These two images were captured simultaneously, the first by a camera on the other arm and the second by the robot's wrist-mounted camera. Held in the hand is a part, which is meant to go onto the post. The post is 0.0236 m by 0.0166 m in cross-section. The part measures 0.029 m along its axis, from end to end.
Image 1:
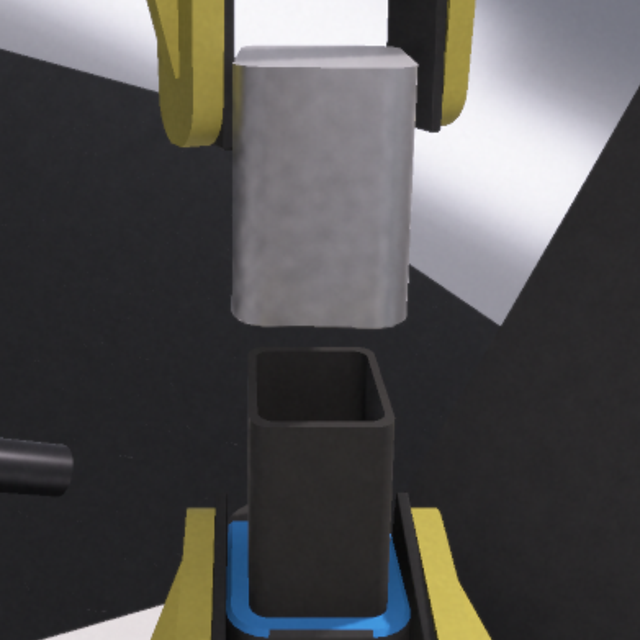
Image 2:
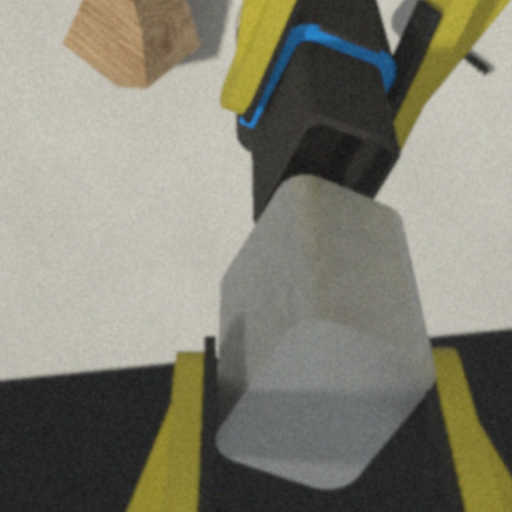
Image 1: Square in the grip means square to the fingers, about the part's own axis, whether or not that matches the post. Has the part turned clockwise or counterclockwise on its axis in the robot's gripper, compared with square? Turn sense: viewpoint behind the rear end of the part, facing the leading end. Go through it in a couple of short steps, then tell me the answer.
Across its leading end, its midline runs from [236, 288] to [398, 291]
Square in the fingers, that would run from [243, 300] to [386, 279]
So it's rolled about 27° clockwise
Answer: Clockwise
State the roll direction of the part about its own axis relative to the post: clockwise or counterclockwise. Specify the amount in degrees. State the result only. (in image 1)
Clockwise, 3 degrees
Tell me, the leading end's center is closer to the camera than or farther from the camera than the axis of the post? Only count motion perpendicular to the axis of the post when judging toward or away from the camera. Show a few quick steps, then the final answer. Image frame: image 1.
Image 1: leading end at [317, 289], post at [316, 383]
Image 2: leading end at [309, 255], post at [325, 186]
Let g be the gap along the axis, d the offset away from image 1's camera, and s the offset to the right in image 1
s ≈ -0.1 mm
In image 1 it looks 11.6 mm out along the axis: 0.91 g + 0.41 d = 11.6
In image 2 it looks -3.7 mm across the axis (right is positive): -0.59 d - 0.81 s = -3.7
Solving: g = 9.9 mm, d = 6.4 mm
Answer: Farther
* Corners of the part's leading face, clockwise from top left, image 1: [242, 256], [388, 259], [410, 330], [229, 326]
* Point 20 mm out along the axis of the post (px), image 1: [319, 225]
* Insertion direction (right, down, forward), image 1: [0.00, 0.97, 0.25]
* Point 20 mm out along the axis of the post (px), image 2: [336, 271]
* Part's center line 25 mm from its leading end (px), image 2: [320, 382]
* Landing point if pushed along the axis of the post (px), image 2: [305, 215]
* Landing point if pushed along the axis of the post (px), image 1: [315, 362]
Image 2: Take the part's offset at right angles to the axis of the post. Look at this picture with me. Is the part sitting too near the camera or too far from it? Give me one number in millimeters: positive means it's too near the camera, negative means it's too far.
-5.3 mm
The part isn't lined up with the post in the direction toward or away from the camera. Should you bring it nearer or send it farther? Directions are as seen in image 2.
Nearer
